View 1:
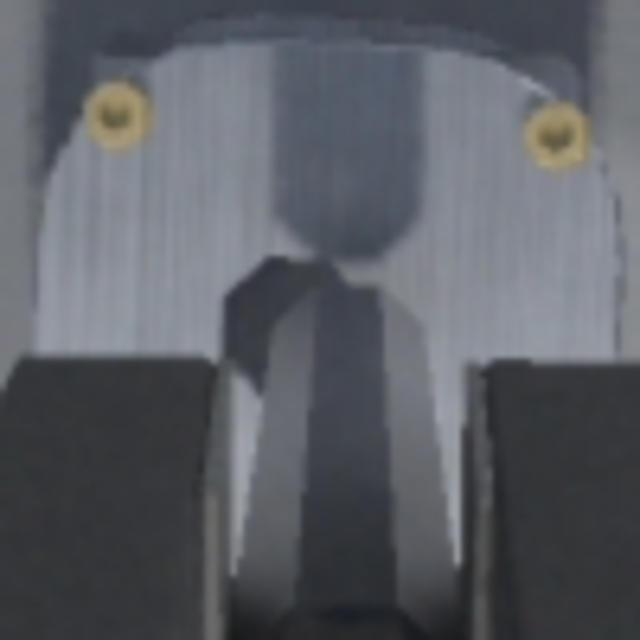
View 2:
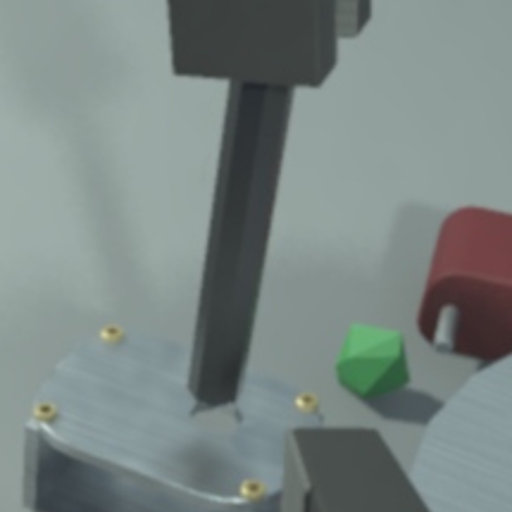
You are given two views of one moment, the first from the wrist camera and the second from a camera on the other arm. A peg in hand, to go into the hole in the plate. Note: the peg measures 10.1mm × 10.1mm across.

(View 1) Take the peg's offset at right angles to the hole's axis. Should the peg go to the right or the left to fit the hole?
It should go to the left.
